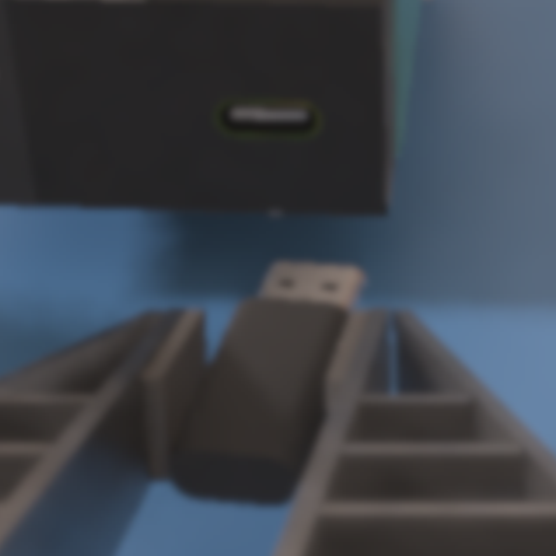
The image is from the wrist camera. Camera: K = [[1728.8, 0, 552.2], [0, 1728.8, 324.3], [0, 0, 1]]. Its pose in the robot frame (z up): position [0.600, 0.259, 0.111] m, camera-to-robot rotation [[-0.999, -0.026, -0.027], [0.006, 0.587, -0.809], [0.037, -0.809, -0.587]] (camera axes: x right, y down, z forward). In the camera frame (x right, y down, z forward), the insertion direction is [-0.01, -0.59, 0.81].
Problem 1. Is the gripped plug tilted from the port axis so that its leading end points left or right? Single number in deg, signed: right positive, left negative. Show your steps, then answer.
Leading end at [318, 275]
20 mm back along its center line: [255, 423]
If it were straight, that would be at [291, 424]
The difference has a component of 35.5 px left
At about 13.34 px/mm, that's 35.5 / 13.34 = 2.7 mm
Its tail end leans asin(2.7 / 20) = 8° that way, so its leading end points right
So: 8
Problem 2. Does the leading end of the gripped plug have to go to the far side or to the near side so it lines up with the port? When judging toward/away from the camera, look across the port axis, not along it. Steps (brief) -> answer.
Leading end at [318, 275], port at [268, 119]
Gap along the axis ≈ 16.3 mm
Pushed straight in, it lands at [336, 176]
Its miss has a component of 40.6 px to the far side
Scale that way ≈ 9.38 px/mm
Offset = 40.6 / 9.38 = 4.3 mm
So: near side
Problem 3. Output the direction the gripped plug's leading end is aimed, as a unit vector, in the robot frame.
[-0.14, -0.99, 0.01]
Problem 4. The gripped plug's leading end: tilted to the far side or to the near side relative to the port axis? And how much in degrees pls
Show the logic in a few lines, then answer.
If it were straight, the gripped plug would be seen about 35° from end-on
It's seen about 38° from end-on
Its tail end leans 38 - 35 = 3° to the far side, so its leading end points to the near side
So: 3° to the near side
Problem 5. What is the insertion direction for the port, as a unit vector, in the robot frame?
[0.00, -1.00, 0.00]
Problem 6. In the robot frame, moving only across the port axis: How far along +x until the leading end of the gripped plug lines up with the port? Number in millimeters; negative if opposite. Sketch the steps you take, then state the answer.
Move right ≈ -7.2 mm, along [-0.97, 0.00, -0.23]
Move to the far side ≈ -4.3 mm, along [0.23, 0.00, -0.97]
x: -7.2 × -0.97 + -4.3 × 0.23 = 6.0 mm
So: 6.0
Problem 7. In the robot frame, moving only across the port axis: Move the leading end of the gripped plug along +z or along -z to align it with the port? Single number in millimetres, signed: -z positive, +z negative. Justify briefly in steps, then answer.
Move right ≈ -7.2 mm, along [-0.97, 0.00, -0.23]
Move to the far side ≈ -4.3 mm, along [0.23, 0.00, -0.97]
z: -7.2 × -0.23 + -4.3 × -0.97 = 5.8 mm
So: -5.8
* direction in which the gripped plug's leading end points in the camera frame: [0.13, -0.58, 0.80]
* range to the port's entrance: 16.0 cm
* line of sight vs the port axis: 30°
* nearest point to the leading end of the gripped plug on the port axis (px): [243, 215]
